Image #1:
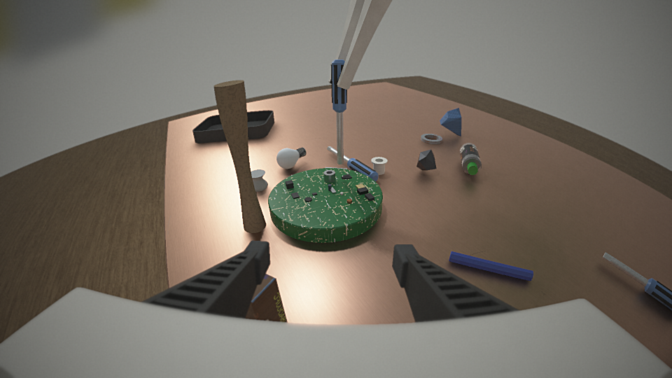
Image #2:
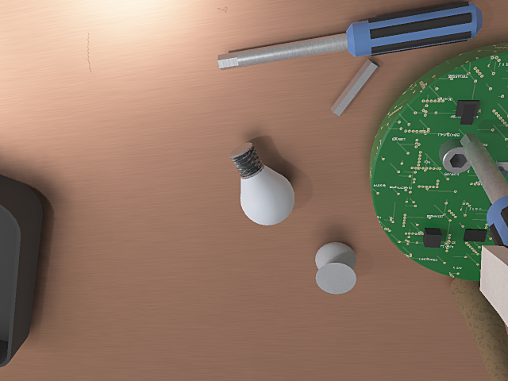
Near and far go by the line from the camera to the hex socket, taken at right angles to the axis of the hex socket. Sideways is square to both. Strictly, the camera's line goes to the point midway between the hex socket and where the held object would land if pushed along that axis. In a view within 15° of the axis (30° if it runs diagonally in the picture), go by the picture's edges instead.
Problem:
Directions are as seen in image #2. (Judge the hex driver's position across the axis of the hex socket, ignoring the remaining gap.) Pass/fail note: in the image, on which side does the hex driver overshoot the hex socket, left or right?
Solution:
Right

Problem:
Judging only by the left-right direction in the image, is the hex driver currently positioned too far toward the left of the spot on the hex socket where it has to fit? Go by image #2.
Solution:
No

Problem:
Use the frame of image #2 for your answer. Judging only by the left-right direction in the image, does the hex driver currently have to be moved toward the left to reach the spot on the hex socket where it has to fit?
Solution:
Yes

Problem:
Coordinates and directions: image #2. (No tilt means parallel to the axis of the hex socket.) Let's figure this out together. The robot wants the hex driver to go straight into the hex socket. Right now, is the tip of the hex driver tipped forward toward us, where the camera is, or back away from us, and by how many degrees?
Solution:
Back away from us, 3 degrees.

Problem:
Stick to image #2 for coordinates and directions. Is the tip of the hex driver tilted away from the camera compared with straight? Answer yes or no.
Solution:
yes

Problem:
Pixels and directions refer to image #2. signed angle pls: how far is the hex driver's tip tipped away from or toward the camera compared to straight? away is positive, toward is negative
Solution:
+3°

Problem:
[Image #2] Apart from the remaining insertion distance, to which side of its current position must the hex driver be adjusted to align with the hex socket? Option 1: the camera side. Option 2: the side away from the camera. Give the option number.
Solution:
2

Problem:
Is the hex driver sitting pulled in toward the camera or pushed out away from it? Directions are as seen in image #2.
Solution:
Pulled in toward the camera, 11.2 mm.

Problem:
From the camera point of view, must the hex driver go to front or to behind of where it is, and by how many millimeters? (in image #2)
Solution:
To behind, 11.2 mm
